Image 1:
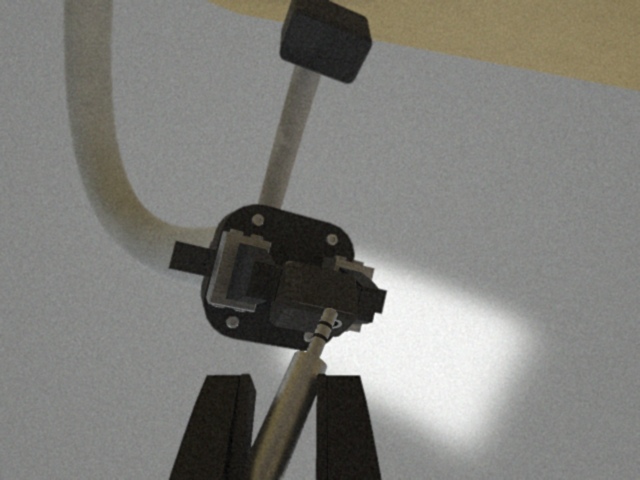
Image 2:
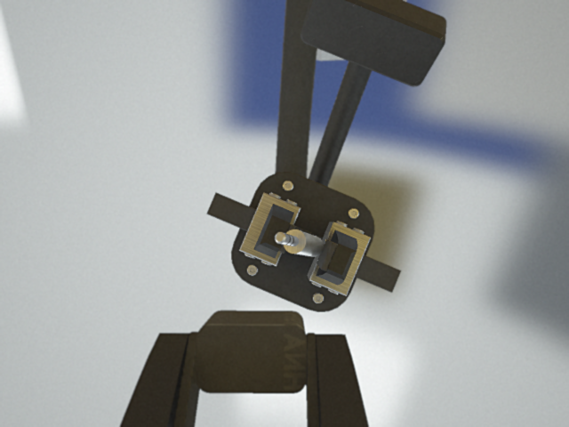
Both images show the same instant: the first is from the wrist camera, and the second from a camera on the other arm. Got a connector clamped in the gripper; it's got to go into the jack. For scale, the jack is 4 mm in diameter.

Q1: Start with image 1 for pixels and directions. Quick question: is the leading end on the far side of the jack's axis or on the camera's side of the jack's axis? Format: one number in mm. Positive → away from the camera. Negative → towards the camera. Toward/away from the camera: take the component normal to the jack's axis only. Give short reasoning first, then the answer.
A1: Image 1: leading end at (331, 310), jack at (332, 323)
Image 2: leading end at (279, 237), jack at (237, 330)
Let g be the gap along the axis, d the offset away from image 1's camera, and s the offset to the right in image 1
s ≈ -0.1 mm
In image 1 it looks -3.1 mm out along the axis: 0.89 g + 0.47 d = -3.1
In image 2 it looks 29.6 mm out along the axis: 0.29 g - 0.96 d - 0.03 s = 29.6
Solving: g = 11.0 mm, d = -27.5 mm
Answer: -27.5

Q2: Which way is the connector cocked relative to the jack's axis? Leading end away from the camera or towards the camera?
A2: Away
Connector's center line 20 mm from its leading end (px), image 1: (300, 384)
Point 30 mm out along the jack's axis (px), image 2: (248, 307)
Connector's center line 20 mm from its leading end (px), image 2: (299, 242)
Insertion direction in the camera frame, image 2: [-0.01, -0.03, -1.00]
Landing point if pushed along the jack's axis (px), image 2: (278, 238)
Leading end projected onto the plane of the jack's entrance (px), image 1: (331, 274)
